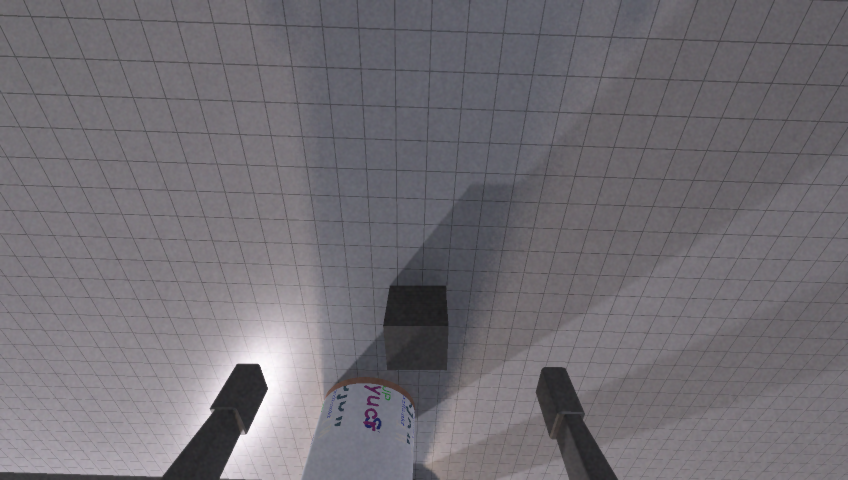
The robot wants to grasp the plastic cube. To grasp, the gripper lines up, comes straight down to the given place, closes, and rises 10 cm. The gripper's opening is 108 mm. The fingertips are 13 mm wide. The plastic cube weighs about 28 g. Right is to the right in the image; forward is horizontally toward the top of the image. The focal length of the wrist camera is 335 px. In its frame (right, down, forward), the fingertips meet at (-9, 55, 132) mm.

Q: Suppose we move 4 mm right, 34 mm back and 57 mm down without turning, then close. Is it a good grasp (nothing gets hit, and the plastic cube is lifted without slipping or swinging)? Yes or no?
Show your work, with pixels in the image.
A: Open fingertips: (325, 332) and (507, 334)
Their height above the table: 6 mm
Way in: clear.
The fingers overlap it by 26 mm from their tips.
Width at the pads: 30 mm
Once gripped, the pads press on it head-on.
Weight: about 28 g
Center of mass: (417, 326), 14 mm horizontally from the middle of where it's gripped
The pads can hold that.
Answer: Yes
